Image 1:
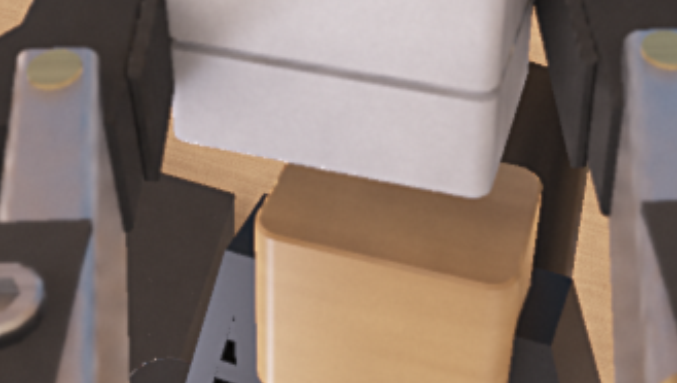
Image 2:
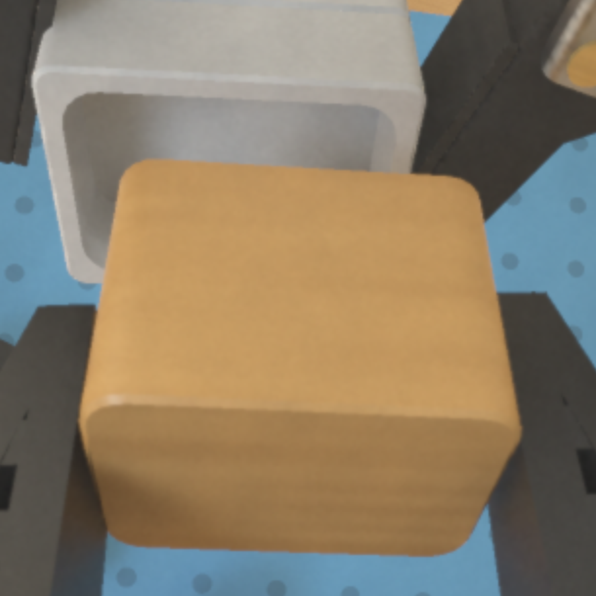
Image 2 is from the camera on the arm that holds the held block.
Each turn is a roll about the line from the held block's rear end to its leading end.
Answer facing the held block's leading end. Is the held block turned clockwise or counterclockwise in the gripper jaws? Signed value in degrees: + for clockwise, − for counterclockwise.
-5

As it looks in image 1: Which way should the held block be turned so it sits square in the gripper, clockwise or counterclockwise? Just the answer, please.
clockwise

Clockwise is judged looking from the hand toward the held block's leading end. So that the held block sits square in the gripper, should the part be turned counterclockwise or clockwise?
counterclockwise

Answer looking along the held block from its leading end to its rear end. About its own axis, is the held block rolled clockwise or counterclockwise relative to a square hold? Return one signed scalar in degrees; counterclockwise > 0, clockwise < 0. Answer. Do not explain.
5
